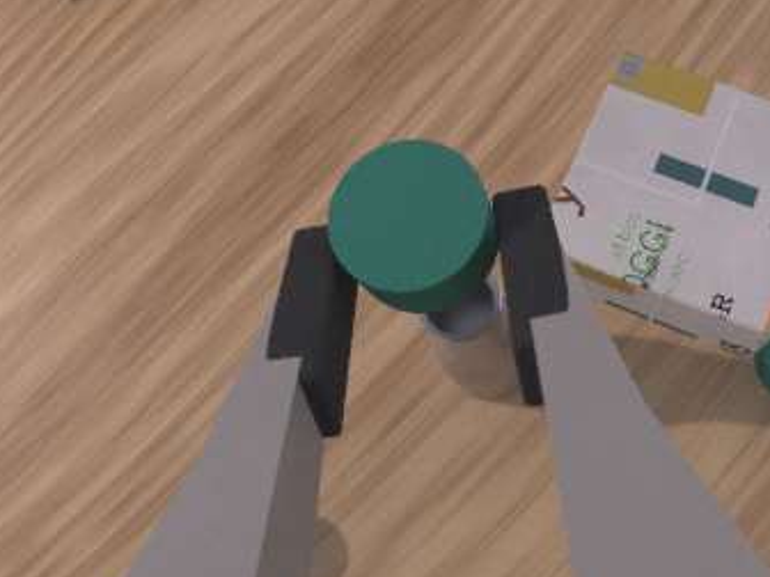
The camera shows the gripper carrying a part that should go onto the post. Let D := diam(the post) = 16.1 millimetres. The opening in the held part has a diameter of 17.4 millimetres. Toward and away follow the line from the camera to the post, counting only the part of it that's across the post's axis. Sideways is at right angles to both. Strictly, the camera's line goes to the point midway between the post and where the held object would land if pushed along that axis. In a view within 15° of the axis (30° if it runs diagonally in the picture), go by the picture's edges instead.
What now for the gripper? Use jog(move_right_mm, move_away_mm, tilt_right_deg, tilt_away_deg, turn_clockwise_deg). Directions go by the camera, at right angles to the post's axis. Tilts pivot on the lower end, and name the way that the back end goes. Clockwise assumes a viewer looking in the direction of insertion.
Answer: jog(0.1, 0.4, 2, -2, 0)
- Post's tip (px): [458, 301]
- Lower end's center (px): [424, 242]
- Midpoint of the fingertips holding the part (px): [423, 236]
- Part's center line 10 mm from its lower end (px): [409, 218]
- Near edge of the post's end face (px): [479, 337]
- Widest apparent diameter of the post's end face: 86 px
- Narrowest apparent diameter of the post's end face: 81 px
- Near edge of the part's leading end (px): [459, 304]
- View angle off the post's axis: 16°
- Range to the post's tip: 15.8 cm
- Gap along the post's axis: 37.7 mm
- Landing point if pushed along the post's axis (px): [459, 303]
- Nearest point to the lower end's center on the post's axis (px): [424, 239]
